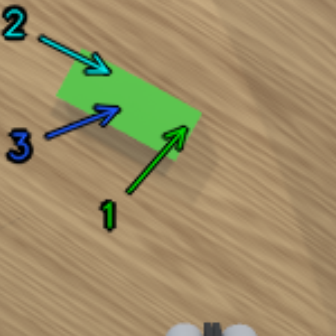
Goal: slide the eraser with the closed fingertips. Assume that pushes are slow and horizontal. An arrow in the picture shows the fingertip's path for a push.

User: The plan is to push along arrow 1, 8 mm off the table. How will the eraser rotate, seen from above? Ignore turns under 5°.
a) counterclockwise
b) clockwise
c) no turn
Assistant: a
